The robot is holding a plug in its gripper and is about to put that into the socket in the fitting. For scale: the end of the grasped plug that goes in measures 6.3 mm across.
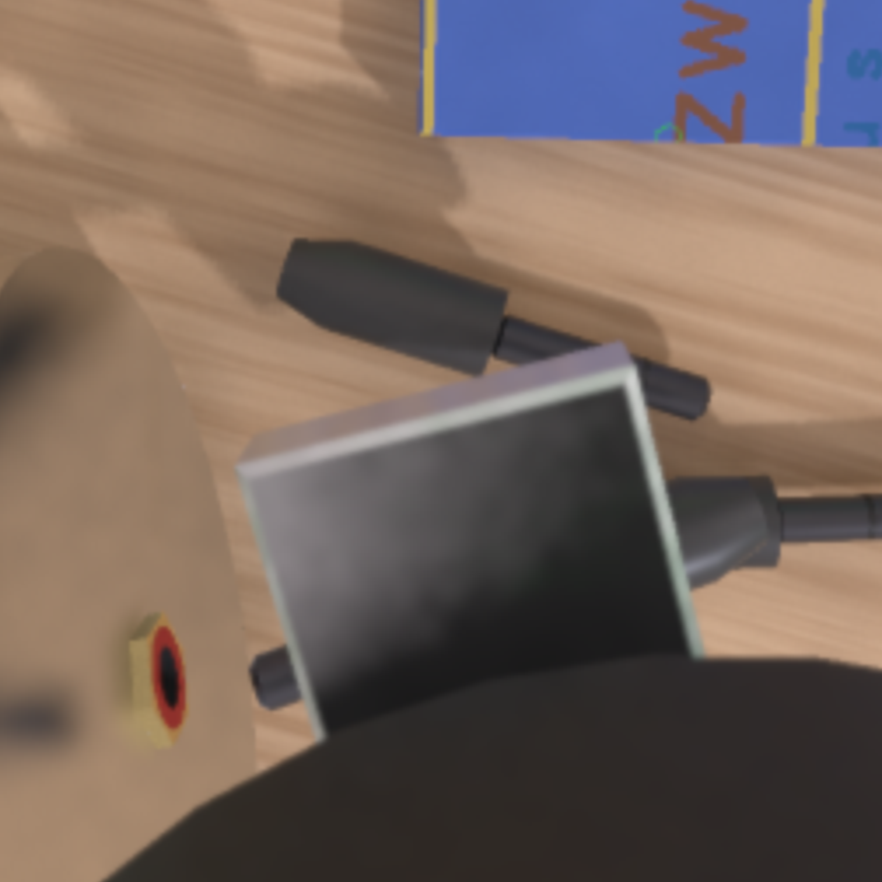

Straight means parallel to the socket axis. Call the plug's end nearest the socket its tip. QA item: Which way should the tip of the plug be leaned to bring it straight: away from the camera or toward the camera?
The tip should be leaned 7° away from the camera.
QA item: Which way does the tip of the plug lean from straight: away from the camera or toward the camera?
The tip leans 7° toward the camera.
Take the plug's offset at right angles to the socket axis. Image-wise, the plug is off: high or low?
Low
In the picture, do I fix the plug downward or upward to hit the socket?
Fix it upward in the picture.
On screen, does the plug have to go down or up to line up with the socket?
Up
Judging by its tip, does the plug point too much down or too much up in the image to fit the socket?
down
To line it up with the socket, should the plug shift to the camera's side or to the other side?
the camera's side
